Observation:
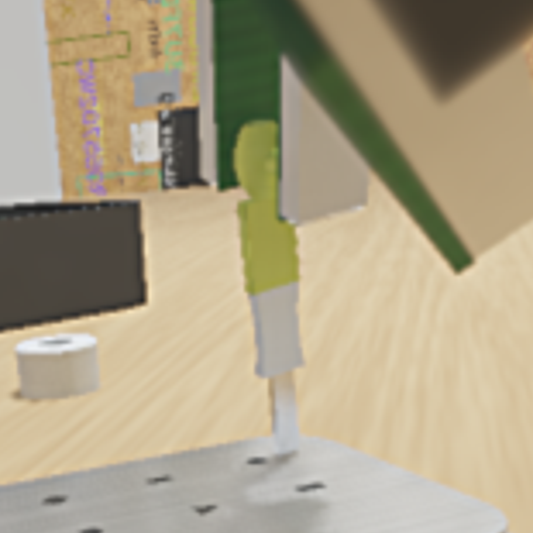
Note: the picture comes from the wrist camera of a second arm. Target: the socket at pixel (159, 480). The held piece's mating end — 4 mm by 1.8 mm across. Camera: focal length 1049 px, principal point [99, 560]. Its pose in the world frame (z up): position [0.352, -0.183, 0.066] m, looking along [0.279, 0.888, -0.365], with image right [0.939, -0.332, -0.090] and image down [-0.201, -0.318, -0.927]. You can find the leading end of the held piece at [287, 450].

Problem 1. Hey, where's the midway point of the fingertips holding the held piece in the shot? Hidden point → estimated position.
[280, 197]
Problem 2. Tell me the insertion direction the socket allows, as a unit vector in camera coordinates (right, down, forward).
[0.09, 0.93, 0.37]
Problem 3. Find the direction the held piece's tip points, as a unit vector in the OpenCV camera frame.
[0.17, 0.85, 0.50]
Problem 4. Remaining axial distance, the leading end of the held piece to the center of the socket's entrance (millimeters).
0 mm
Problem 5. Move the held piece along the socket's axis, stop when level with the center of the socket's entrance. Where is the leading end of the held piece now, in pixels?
[287, 453]
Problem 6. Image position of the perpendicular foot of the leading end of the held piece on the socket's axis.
[158, 477]
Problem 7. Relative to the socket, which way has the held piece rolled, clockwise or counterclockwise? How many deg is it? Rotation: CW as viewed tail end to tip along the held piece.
Hard to tell from this view: somewhere between 53 deg clockwise and 15 deg counterclockwise. A closer look or another angle would help.
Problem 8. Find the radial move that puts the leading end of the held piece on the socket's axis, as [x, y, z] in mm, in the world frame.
[-24.3, -1.1, 0.0]
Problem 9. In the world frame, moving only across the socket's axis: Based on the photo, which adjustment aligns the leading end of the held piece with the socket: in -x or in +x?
-x
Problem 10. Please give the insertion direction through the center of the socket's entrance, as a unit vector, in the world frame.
[0.00, 0.00, -1.00]
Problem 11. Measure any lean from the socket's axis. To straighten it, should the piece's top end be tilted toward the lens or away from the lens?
Away from the lens, 10 degrees.
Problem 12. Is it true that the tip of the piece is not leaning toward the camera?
Yes
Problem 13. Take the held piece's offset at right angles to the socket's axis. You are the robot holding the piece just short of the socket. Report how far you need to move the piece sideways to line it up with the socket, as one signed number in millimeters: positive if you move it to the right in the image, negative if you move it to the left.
-22 mm
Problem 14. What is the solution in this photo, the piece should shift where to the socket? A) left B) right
A
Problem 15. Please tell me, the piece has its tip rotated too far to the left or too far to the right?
Too far to the right.
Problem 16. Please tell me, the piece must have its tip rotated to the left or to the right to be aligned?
To the left.
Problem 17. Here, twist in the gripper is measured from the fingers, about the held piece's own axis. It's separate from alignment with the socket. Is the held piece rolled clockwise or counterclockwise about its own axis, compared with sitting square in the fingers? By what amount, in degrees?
Hard to tell from this view: somewhere between 41 deg clockwise and 26 deg counterclockwise. A closer look or another angle would help.
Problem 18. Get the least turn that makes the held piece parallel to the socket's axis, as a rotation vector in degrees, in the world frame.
[-7, 7, 0]
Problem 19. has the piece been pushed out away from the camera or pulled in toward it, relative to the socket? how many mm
pushed out away from the camera, 11 mm
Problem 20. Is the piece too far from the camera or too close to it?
Too far from the camera, by 11 mm.
